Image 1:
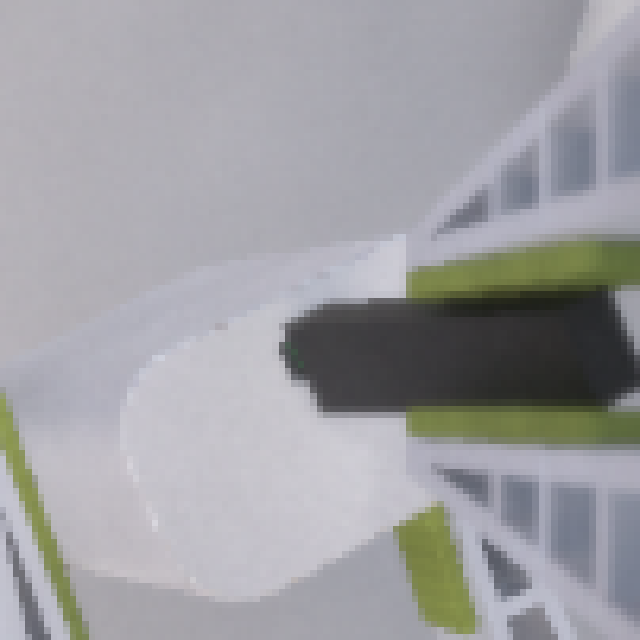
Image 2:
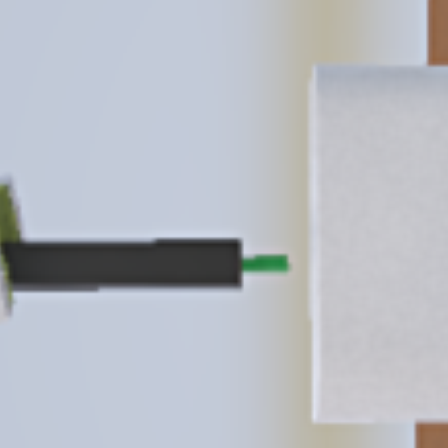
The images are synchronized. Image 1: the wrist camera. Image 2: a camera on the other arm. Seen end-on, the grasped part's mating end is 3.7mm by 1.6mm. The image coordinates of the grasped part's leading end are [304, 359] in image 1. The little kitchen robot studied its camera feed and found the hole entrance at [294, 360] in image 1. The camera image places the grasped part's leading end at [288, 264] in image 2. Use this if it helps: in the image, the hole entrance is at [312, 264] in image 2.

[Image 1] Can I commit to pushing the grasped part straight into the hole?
Yes. It's lined up and straight, so slide it straight in.

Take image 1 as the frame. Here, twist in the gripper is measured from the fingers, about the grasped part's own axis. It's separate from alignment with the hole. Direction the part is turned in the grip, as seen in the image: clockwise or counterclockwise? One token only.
counterclockwise

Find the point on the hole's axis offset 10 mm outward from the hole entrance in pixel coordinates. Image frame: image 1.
[337, 359]

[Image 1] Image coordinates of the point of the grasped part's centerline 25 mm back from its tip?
[420, 355]

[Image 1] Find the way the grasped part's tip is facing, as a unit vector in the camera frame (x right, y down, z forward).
[-0.42, -0.01, 0.91]

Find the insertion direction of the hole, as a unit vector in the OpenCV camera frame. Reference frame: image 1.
[-0.42, 0.00, 0.91]

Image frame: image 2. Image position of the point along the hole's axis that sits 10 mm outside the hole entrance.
[218, 264]

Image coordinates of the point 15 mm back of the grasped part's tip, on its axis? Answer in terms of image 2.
[147, 265]

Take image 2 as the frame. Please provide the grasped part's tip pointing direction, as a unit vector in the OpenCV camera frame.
[0.98, -0.01, 0.20]

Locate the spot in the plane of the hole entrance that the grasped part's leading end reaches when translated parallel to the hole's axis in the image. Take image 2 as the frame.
[312, 264]

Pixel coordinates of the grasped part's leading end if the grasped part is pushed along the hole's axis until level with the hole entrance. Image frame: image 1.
[293, 359]
